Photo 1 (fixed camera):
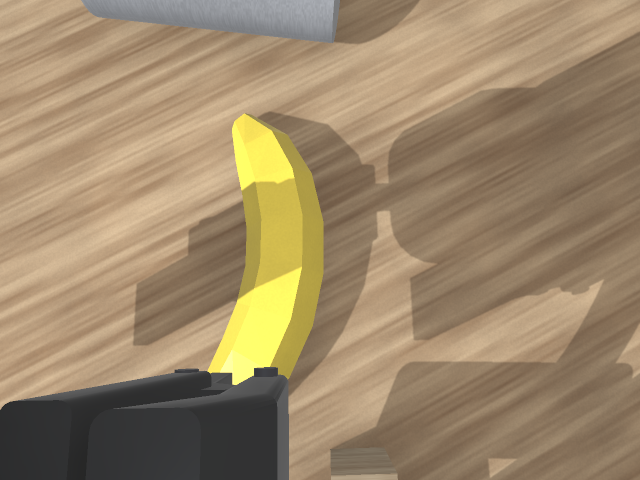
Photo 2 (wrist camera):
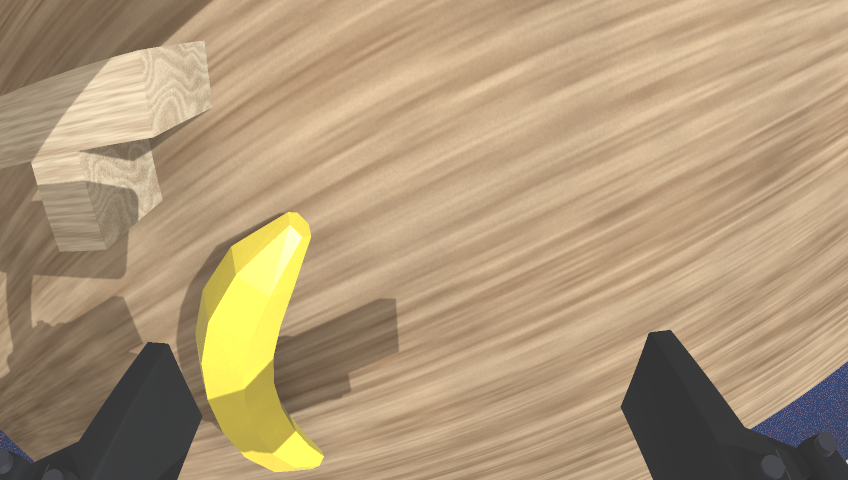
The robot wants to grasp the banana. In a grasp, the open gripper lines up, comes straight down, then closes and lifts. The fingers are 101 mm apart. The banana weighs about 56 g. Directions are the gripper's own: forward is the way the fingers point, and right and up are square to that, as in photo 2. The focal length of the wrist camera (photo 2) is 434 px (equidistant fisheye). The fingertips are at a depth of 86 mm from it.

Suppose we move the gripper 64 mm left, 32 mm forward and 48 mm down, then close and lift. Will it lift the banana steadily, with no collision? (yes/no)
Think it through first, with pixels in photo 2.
Open fingertips: (121, 397) and (372, 417)
Their height above the table: 28 mm
Way in: clear.
Between the pads: nothing. They close 2 mm short of it.
Answer: no

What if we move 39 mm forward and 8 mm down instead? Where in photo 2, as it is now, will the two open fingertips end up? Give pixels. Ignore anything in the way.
(243, 310) and (576, 302)

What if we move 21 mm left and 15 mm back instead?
(90, 420) and (567, 439)
